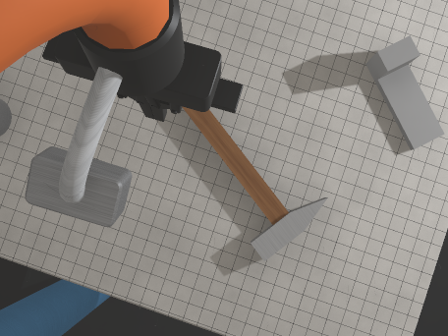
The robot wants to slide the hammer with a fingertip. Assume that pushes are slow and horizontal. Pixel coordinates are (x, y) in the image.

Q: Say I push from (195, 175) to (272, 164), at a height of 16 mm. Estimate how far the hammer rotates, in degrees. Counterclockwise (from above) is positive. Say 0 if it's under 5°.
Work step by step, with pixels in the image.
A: In the image, it goes mostly right.
The center of mass is at (278, 220).
The push's line passes above the center of mass.
Pushing right, above the center of mass, turns it clockwise.
Answer: -35
